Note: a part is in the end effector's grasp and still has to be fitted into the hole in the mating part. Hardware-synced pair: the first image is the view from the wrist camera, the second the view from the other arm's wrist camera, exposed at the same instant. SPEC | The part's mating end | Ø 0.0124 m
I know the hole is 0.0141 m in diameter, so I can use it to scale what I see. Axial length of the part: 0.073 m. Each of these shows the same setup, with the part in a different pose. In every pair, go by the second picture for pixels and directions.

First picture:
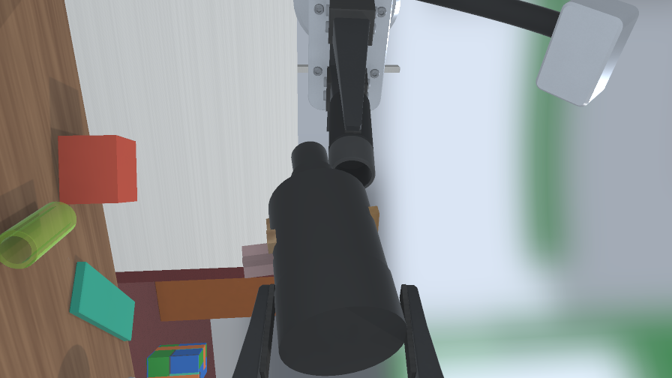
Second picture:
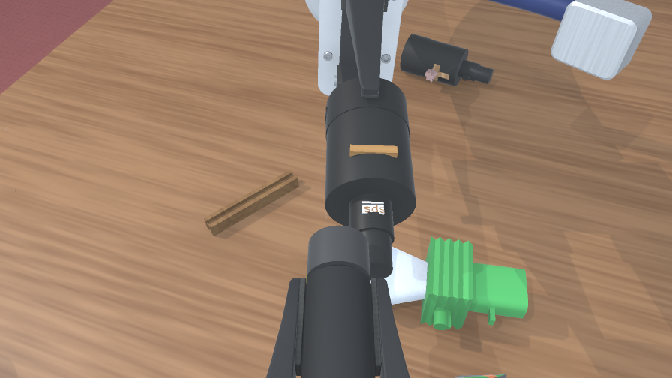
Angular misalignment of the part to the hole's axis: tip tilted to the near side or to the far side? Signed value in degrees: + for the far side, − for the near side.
9
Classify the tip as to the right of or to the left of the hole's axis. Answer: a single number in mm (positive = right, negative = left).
10
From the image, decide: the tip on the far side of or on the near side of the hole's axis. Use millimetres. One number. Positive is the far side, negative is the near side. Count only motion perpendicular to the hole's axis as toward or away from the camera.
16
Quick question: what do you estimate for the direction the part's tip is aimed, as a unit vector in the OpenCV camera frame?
[-0.01, 0.80, -0.60]
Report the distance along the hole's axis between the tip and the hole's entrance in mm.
2 mm

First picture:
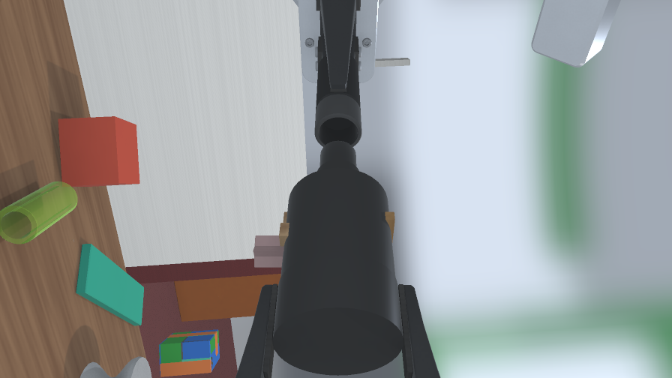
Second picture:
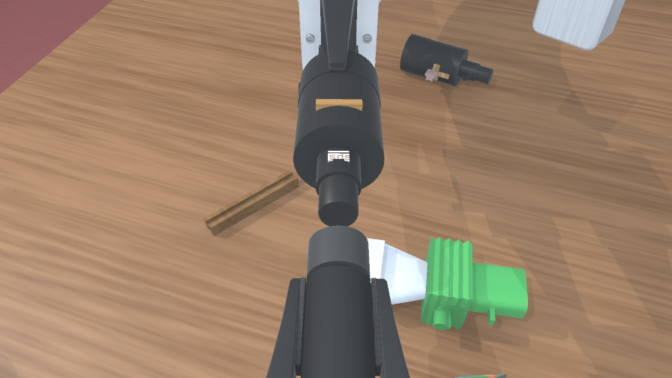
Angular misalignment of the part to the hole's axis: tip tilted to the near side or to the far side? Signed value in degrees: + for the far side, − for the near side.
0
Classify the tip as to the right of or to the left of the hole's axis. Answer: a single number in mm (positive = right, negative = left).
0
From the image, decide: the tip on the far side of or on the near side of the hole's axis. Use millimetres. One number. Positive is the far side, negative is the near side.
0
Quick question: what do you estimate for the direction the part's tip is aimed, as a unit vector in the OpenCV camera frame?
[-0.01, 0.69, -0.72]
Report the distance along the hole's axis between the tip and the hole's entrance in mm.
12 mm

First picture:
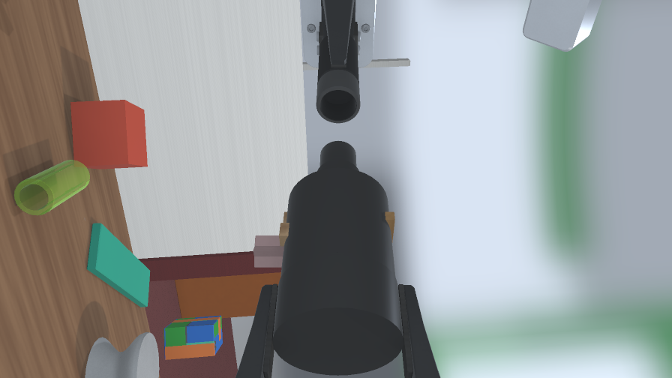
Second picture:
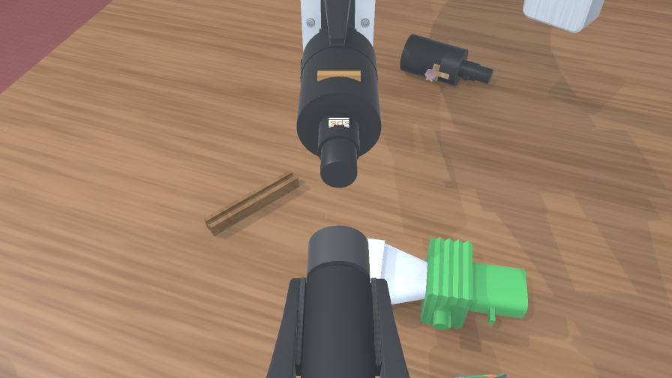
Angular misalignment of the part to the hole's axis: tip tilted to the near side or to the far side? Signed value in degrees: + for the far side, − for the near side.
0
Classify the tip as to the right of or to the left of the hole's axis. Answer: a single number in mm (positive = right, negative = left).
0
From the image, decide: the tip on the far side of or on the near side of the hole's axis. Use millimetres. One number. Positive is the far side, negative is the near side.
0
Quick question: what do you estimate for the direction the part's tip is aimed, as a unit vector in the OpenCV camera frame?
[-0.01, 0.70, -0.72]
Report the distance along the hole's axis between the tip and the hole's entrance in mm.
30 mm

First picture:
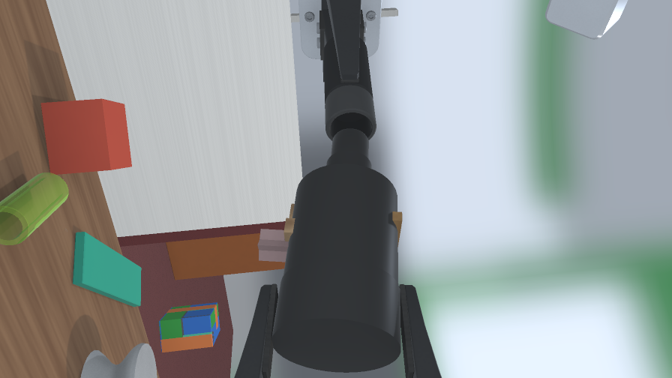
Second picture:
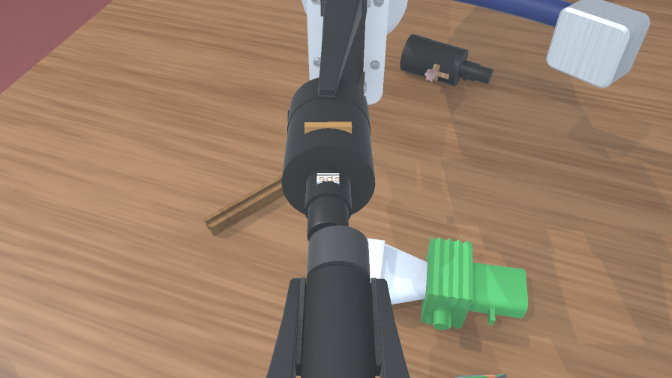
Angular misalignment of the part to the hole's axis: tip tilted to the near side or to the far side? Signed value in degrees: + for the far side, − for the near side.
-6
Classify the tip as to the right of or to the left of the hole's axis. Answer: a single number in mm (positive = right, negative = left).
-3
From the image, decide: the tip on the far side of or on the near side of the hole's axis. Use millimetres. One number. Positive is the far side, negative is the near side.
0
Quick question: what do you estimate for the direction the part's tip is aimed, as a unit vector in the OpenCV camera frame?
[0.01, 0.62, -0.78]
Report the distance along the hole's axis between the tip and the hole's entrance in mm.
3 mm
